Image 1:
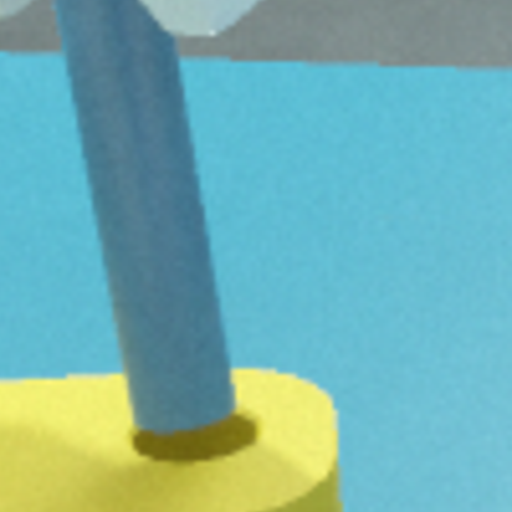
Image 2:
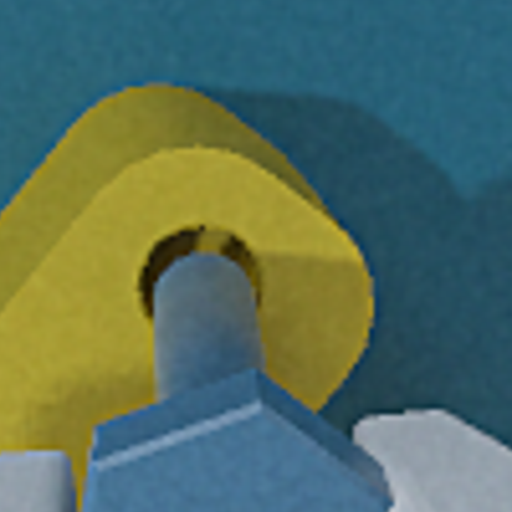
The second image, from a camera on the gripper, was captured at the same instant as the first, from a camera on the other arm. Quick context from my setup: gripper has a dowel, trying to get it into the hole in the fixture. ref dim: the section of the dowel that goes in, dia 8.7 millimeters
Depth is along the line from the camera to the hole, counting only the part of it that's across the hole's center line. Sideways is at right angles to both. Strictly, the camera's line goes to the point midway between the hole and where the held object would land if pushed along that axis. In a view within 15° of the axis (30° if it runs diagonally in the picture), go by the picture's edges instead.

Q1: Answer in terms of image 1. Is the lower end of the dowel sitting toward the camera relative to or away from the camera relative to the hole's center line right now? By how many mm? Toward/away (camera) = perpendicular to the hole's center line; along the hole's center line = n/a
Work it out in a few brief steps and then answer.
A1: Image 1: leading end at x=184, y=411, hole at x=195, y=431
Image 2: leading end at x=203, y=300, hole at x=201, y=284
Let g be the gap along the axis, d the offset away from image 1's camera, and s the offset to the right in image 1
s ≈ -0.7 mm
In image 1 it looks 1.7 mm out along the axis: 0.91 g + 0.42 d = 1.7
In image 2 it looks 1.3 mm out along the axis: 0.35 g - 0.79 d - 0.5 s = 1.3
Solving: g = 2.0 mm, d = -0.3 mm
=> toward, 0.3 mm
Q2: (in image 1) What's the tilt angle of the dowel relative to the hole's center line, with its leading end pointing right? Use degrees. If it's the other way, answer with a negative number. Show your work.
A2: Leading end at x=184, y=411
30 mm back along its center line: x=119, y=48
If it were straight, that would be at x=148, y=54
The difference has a component of 28.1 px left
At about 13.08 px/mm, that's 28.1 / 13.08 = 2.1 mm
Its back end leans asin(2.1 / 30) = 4° that way, so its leading end points right
=> 4
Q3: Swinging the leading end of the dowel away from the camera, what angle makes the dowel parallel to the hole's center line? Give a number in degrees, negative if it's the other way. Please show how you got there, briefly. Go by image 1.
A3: If it were straight, the dowel would be seen about 65° from end-on
It's seen about 71° from end-on
Its back end leans 71 - 65 = 6° away from the camera, so its leading end points toward the camera
=> 6
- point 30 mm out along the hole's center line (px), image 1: x=159, y=77
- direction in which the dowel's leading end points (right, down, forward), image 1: [0.16, 0.90, 0.41]
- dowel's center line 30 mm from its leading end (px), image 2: x=218, y=445
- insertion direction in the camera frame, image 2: [-0.21, -0.28, 0.94]
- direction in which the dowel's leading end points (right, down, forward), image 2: [-0.09, -0.29, 0.95]
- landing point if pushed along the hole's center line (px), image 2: x=200, y=292
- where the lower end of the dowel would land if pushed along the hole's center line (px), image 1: x=187, y=434
